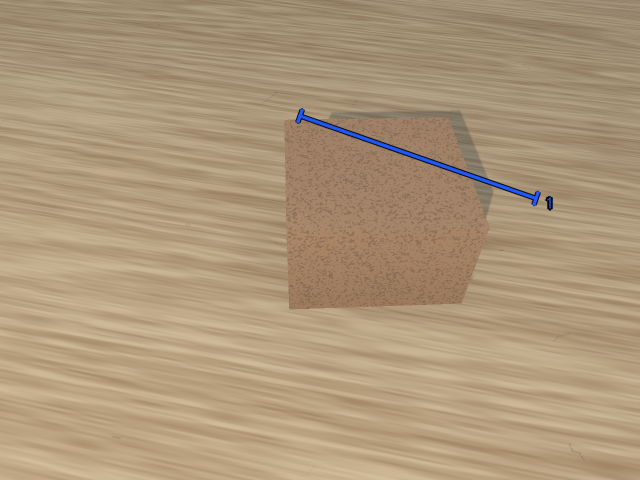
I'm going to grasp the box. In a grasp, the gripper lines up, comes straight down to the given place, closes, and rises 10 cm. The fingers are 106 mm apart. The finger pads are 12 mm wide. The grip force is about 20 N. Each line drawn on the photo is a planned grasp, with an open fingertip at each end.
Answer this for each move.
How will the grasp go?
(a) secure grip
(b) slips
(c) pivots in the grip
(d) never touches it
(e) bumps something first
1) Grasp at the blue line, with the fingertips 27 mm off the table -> b
